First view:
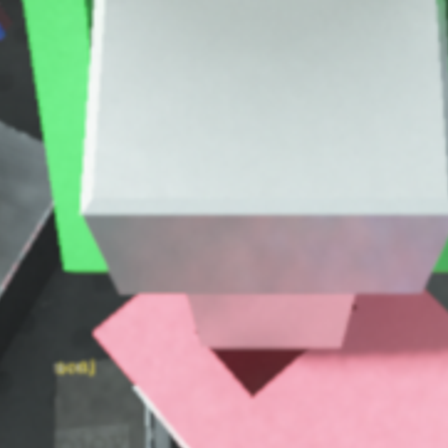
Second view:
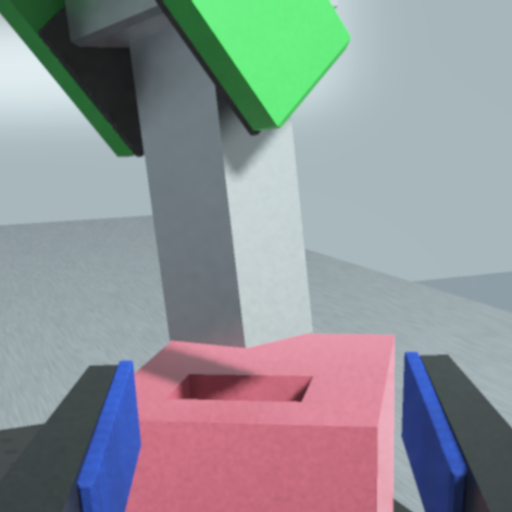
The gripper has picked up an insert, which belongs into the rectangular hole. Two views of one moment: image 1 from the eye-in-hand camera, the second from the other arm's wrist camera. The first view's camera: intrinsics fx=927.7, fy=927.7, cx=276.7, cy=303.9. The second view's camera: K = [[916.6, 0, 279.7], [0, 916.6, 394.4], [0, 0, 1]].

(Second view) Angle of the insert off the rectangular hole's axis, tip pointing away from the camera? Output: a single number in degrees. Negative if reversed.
-5
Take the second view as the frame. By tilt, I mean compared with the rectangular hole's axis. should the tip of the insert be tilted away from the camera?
yes
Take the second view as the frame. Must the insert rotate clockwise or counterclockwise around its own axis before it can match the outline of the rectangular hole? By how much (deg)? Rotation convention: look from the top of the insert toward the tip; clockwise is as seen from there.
40° counterclockwise
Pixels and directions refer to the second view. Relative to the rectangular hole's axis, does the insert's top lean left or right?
left
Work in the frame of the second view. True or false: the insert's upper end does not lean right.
true
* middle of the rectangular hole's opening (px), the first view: [274, 319]
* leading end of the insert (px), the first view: [270, 304]
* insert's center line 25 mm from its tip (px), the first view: [270, 246]
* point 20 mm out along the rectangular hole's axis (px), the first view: [260, 282]
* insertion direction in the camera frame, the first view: [0.10, 0.30, 0.95]
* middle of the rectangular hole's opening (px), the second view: [242, 387]
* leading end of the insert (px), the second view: [239, 336]
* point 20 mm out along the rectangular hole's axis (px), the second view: [237, 274]
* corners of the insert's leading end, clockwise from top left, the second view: [169, 340], [234, 326], [312, 332], [245, 348]
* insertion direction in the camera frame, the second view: [0.03, 0.96, 0.29]
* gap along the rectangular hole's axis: 9 mm
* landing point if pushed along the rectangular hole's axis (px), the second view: [241, 386]
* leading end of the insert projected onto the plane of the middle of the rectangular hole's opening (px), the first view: [276, 319]
